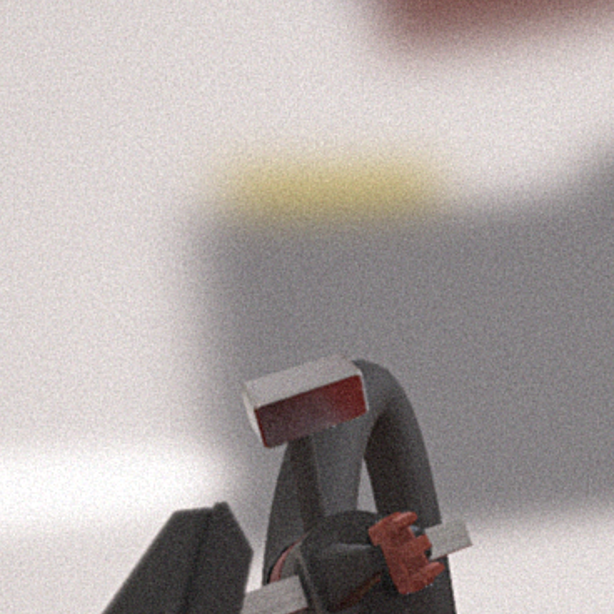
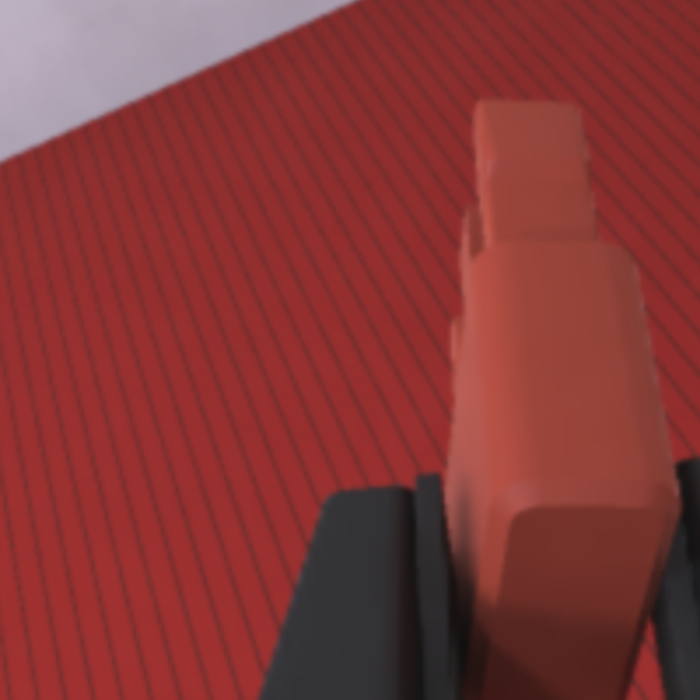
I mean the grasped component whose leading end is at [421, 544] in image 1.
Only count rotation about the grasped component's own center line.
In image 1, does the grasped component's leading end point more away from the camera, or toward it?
toward

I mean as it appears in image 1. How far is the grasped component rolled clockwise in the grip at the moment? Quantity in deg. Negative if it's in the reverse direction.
-9.3
